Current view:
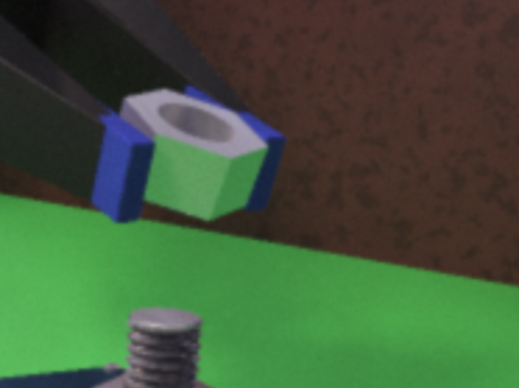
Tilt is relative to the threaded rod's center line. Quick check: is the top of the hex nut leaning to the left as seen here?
No.
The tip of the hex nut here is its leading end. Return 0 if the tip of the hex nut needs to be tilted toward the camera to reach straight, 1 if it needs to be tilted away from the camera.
0
